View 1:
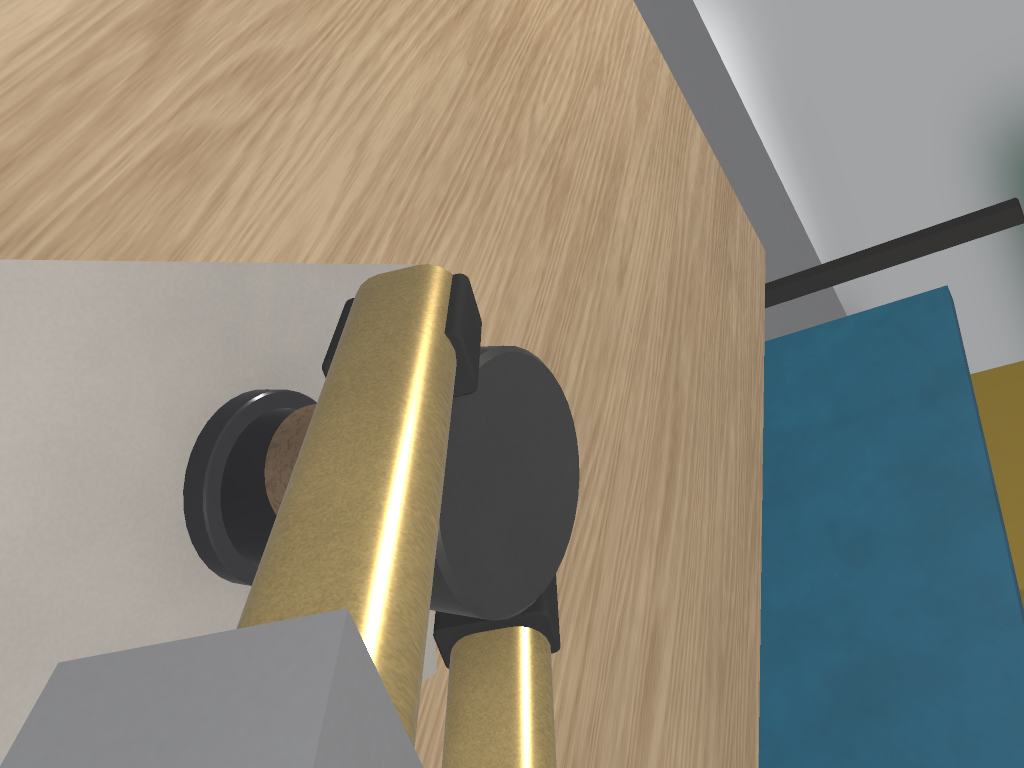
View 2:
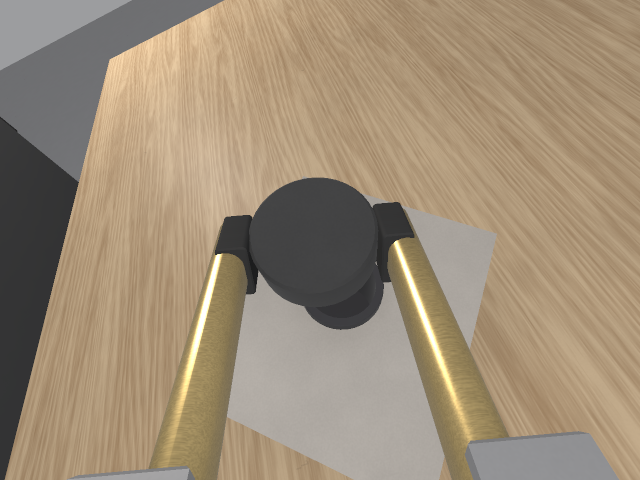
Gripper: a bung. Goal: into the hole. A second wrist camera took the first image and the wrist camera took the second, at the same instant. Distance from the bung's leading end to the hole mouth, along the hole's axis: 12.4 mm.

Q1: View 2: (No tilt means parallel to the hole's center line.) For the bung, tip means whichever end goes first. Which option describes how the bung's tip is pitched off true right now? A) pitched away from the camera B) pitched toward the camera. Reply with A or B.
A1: A

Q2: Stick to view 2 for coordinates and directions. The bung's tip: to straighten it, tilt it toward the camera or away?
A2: Toward, by 2°.

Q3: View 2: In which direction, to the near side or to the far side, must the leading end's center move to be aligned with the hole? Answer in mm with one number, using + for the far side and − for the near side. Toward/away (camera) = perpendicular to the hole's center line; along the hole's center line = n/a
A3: 1.4

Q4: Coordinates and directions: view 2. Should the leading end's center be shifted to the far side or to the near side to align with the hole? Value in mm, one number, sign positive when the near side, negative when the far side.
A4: -1.4

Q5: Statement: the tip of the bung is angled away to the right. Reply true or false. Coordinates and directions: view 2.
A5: true

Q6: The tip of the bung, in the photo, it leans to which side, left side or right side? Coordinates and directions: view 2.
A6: right

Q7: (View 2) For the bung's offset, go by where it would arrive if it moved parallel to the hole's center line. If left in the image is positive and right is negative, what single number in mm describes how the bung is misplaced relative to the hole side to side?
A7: +6.7 mm

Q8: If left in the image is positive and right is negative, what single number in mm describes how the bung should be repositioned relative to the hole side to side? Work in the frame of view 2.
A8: -6.7 mm

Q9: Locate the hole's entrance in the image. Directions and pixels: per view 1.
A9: (283, 488)

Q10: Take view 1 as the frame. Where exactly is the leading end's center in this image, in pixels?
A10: (314, 468)

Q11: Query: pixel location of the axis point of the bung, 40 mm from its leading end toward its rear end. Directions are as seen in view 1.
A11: (497, 480)

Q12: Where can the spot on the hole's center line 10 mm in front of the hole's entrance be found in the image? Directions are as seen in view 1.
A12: (322, 491)

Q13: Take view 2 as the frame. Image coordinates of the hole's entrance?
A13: (341, 284)

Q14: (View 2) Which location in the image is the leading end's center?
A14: (325, 278)

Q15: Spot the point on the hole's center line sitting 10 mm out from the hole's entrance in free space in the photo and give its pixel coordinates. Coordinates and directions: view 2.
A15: (340, 275)

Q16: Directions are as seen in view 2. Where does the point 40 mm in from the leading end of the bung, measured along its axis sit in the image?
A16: (313, 234)

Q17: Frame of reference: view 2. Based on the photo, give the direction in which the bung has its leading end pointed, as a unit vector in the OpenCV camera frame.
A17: [0.11, 0.45, 0.89]

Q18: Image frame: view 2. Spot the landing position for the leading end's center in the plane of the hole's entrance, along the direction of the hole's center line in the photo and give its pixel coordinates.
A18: (326, 288)

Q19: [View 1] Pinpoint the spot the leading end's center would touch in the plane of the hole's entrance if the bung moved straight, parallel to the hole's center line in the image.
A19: (264, 465)

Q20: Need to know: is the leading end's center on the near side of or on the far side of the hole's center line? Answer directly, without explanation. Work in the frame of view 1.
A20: Near side

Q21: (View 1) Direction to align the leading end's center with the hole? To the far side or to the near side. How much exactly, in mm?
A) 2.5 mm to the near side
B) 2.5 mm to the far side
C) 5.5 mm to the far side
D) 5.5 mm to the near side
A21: C
